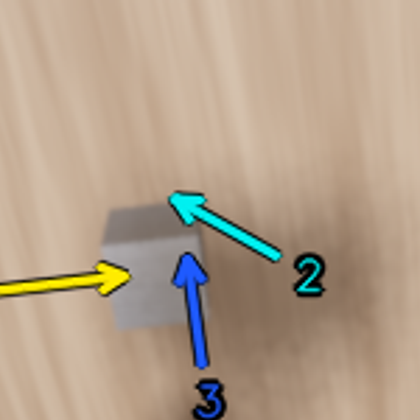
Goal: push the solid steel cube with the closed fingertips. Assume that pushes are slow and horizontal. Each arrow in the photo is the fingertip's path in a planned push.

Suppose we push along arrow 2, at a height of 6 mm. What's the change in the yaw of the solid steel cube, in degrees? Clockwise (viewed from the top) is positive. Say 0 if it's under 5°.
-38

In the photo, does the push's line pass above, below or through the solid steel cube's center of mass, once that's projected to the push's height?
Above it

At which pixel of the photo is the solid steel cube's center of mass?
(157, 263)

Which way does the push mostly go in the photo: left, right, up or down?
left

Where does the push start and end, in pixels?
From (276, 255) to (175, 199)
